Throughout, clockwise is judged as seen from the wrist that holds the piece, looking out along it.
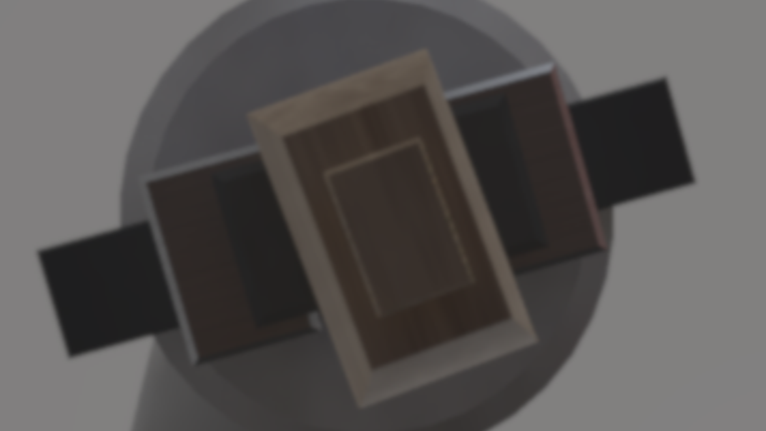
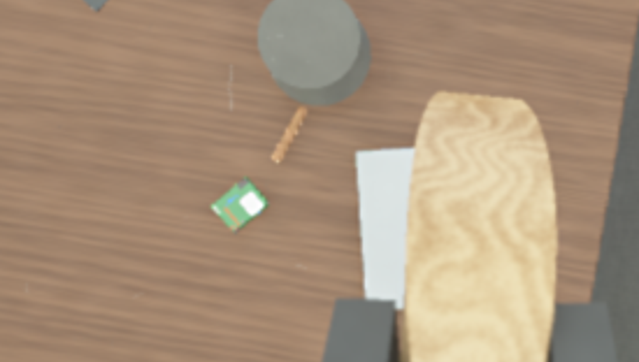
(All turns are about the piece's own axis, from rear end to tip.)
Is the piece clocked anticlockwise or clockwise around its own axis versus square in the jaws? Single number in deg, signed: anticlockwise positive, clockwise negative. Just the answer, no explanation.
-5
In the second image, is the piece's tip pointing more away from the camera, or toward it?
away
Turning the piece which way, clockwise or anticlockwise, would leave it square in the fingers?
anticlockwise
